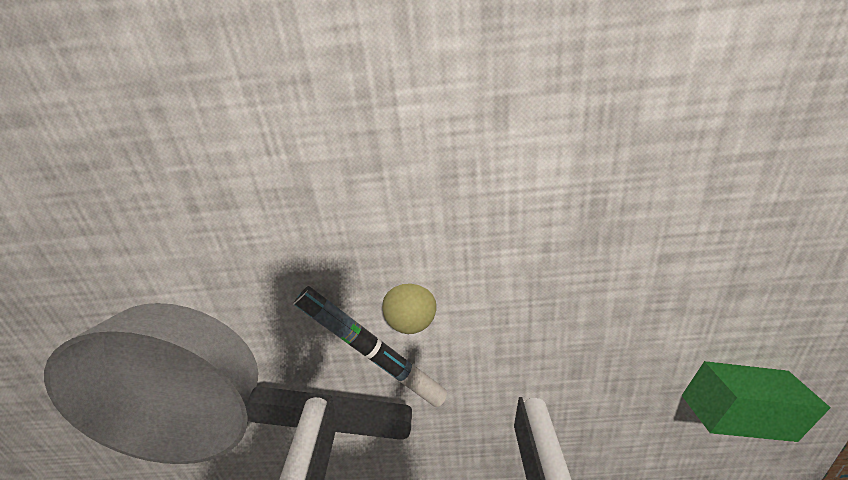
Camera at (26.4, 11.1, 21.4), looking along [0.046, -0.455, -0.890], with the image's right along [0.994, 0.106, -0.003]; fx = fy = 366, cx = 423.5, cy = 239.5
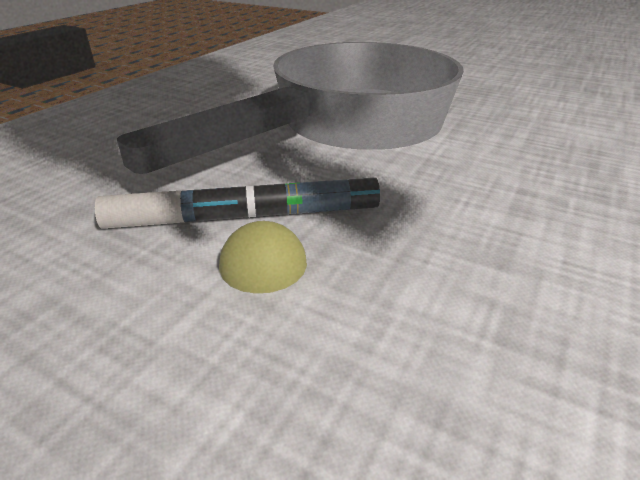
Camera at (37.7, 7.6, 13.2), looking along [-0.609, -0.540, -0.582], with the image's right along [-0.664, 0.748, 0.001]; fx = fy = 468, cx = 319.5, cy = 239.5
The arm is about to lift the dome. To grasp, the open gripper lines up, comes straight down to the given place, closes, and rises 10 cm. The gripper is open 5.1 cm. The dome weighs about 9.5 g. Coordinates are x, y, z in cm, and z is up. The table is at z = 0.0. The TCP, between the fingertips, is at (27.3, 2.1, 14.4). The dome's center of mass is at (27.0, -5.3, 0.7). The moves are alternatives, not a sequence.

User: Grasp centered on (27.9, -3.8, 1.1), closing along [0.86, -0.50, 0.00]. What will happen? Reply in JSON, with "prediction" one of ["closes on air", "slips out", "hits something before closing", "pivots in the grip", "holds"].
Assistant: {"prediction": "slips out"}

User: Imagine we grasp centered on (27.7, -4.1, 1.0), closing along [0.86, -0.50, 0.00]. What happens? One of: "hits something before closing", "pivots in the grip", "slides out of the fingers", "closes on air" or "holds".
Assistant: slides out of the fingers

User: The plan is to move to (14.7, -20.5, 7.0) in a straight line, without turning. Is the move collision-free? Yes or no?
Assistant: Yes
